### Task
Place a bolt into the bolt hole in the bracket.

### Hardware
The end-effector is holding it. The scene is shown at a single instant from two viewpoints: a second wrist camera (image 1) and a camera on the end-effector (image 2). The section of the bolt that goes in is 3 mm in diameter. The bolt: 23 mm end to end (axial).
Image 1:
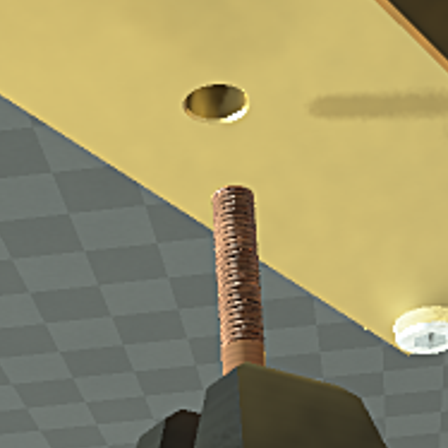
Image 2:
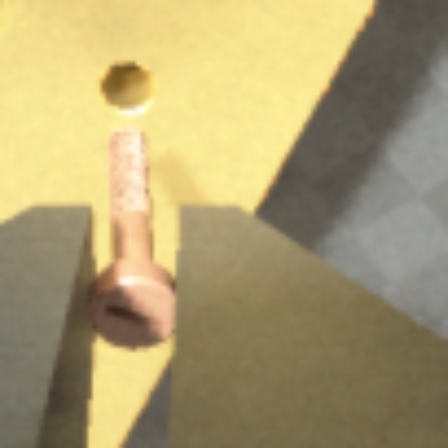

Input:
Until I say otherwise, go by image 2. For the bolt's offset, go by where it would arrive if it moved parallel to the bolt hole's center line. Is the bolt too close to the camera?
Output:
No.

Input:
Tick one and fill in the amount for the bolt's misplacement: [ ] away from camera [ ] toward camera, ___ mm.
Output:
Away from camera, 0.8 mm

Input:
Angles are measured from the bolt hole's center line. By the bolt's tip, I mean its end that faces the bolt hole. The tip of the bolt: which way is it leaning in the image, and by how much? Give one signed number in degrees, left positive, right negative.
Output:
2°

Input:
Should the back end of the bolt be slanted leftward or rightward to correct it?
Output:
It should be slanted leftward.

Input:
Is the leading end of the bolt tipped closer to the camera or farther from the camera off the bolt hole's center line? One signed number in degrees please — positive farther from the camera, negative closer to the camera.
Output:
1

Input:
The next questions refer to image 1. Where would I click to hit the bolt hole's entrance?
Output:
(216, 104)

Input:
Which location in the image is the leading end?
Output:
(232, 196)

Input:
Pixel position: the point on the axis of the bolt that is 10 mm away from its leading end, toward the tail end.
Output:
(241, 324)

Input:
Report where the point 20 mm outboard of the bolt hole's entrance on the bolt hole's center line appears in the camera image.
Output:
(235, 363)

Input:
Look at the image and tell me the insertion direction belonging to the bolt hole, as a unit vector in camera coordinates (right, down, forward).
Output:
[-0.07, -0.94, 0.33]

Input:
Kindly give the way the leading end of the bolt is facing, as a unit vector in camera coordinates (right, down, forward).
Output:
[-0.07, -0.93, 0.36]

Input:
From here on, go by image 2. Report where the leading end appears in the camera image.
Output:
(127, 142)

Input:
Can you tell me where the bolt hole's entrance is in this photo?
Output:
(128, 88)

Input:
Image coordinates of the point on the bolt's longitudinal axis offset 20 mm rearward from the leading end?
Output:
(134, 294)

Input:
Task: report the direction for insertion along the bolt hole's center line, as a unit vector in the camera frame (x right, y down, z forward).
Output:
[-0.04, -0.57, 0.82]

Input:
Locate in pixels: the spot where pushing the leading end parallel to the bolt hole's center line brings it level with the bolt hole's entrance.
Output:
(127, 97)

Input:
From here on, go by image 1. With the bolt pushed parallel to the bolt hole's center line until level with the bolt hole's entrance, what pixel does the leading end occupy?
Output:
(226, 107)

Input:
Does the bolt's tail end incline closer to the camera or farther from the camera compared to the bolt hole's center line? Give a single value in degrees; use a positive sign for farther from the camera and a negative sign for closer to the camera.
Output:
-2

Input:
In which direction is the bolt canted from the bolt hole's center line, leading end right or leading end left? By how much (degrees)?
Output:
0°
